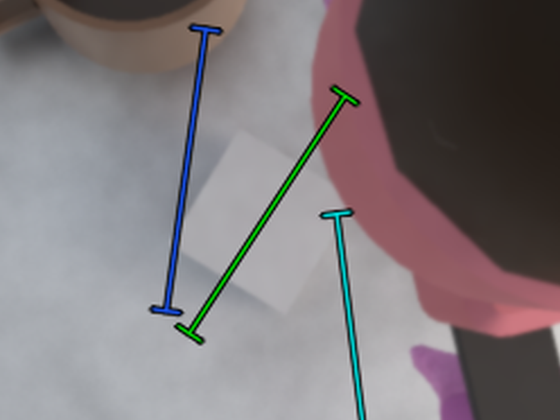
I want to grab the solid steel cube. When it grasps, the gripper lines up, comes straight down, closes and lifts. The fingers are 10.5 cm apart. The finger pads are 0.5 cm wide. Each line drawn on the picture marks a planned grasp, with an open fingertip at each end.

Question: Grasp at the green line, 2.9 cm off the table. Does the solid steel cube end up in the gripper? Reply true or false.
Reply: true
